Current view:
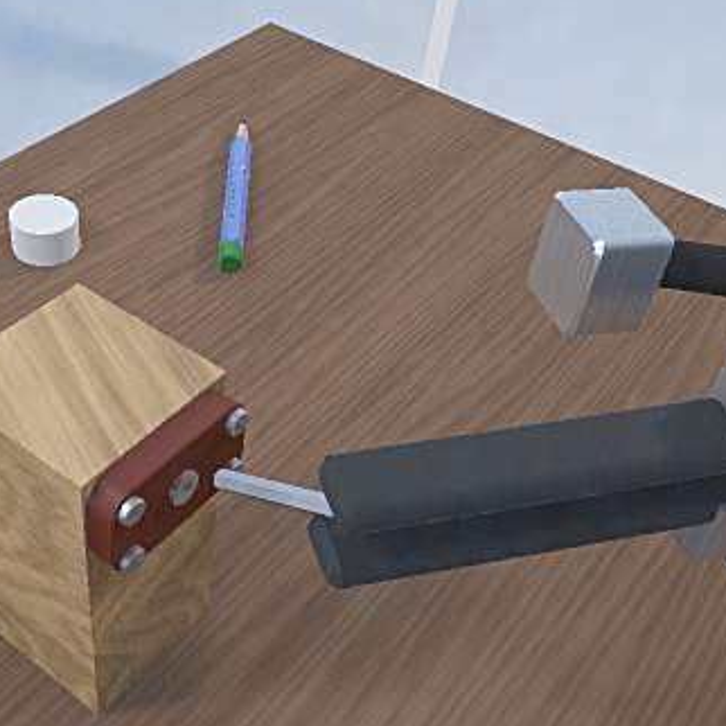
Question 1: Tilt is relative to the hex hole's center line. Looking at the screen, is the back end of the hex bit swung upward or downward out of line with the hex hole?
upward

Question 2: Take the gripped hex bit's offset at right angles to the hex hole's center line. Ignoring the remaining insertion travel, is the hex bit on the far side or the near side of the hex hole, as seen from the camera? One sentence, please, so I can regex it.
It is on the near side.

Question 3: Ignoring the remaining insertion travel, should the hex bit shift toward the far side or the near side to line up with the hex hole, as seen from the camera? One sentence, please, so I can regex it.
It should shift toward the far side.

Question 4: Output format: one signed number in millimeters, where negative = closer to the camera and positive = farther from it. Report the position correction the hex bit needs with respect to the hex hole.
8

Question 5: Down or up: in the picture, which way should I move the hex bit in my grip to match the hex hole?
down

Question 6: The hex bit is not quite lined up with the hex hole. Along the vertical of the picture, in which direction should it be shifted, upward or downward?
Downward

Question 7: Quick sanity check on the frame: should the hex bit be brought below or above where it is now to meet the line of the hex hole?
Below

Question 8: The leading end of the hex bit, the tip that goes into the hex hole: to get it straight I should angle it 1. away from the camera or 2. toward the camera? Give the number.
2
